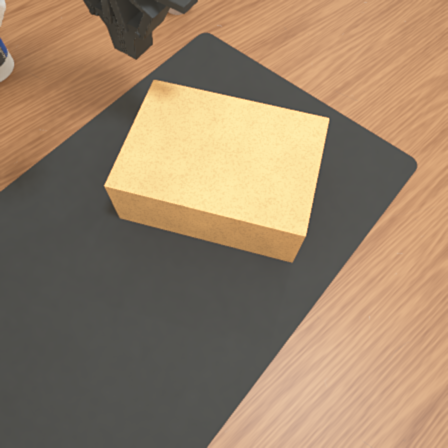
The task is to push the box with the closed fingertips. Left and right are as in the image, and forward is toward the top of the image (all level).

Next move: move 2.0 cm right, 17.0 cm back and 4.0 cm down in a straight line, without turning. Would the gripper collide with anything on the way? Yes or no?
No
